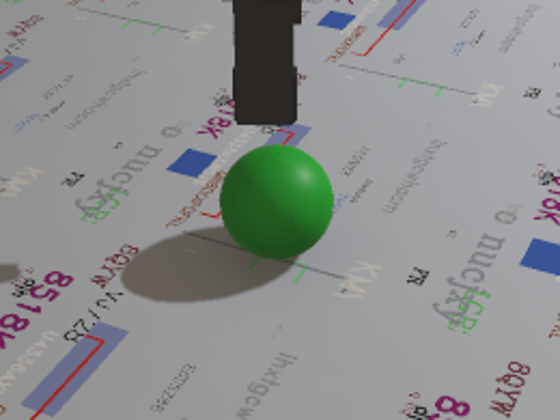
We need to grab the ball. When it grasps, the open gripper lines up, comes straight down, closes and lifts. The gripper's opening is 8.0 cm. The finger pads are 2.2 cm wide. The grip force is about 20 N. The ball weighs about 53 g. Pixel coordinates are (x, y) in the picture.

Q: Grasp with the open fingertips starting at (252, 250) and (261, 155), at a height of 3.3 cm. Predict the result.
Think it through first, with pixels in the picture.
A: Way in: clear.
The fingers overlap it by 2.3 cm from their tips.
Width at the pads: 5.4 cm
Once gripped, the pads press on it about 10° from head-on.
Weight: about 53 g
Center of mass: (276, 201), 0.9 cm horizontally from the middle of where it's gripped
The pads can hold that.
Answer: It's held firmly, and lifts cleanly.
